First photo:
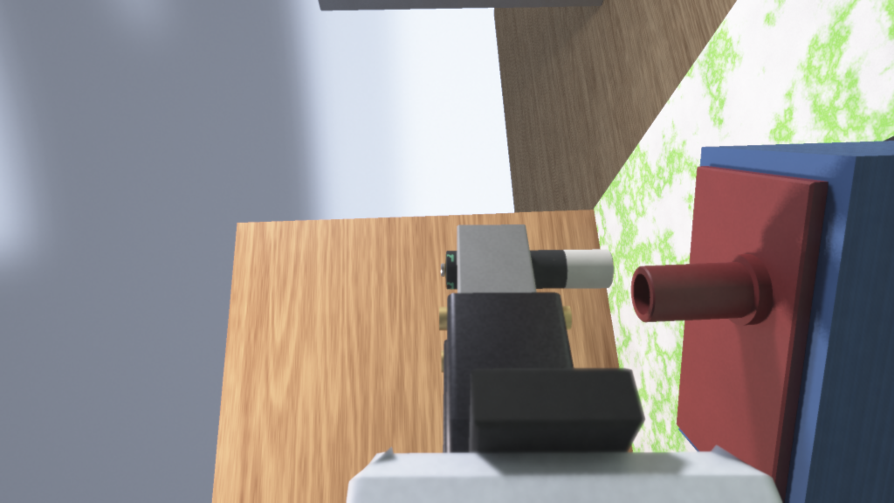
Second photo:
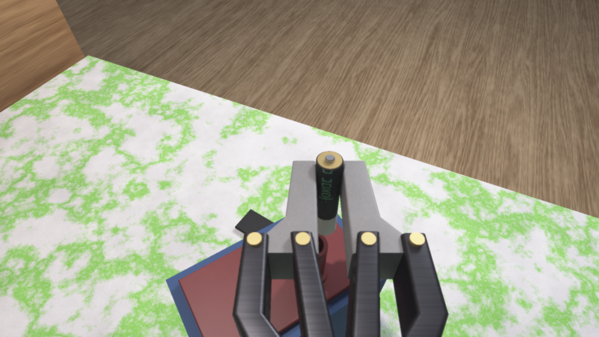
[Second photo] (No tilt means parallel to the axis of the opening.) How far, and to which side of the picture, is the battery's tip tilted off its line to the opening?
2° to the right
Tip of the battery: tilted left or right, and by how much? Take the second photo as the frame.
Right by 2°
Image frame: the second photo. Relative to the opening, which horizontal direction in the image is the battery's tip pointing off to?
Right
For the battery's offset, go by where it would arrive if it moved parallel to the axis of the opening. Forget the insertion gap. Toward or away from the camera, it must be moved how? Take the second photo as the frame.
Toward the camera
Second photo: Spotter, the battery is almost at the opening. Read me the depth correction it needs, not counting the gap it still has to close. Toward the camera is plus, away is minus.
+5.4 mm
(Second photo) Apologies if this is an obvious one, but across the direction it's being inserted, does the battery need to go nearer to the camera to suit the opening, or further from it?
nearer
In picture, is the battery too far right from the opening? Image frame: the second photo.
Yes
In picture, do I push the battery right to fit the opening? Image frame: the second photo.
No
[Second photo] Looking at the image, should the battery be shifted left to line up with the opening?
Yes
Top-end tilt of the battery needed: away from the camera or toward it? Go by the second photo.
The top end needs tilting 4° toward the camera.
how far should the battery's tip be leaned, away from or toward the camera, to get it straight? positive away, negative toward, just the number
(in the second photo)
+4°
